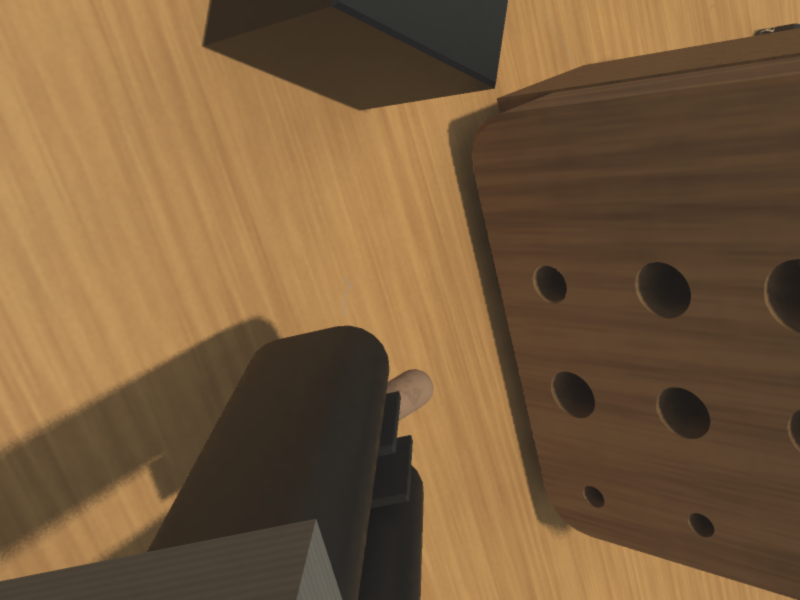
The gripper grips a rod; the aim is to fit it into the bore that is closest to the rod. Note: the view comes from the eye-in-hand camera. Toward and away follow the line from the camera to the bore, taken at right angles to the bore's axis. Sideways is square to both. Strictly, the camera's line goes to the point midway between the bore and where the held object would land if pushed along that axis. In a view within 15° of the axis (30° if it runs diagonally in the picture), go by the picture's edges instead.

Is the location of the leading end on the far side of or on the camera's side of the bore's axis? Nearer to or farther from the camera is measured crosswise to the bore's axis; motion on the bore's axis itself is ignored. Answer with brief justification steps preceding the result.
Leading end at (427, 380), bore at (549, 284)
Gap along the axis ≈ 34.8 mm
Pushed straight in, it lands at (565, 289)
Its miss has a component of 10.3 px towards the camera
Scale that way ≈ 4.38 px/mm
Offset = 10.3 / 4.38 = 2.4 mm
Answer: Camera's side
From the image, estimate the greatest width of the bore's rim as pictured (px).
39 px
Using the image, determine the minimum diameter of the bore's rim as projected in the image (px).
28 px
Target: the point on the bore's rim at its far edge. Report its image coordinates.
(537, 292)
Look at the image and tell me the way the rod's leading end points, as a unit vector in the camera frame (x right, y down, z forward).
[0.73, -0.38, 0.57]
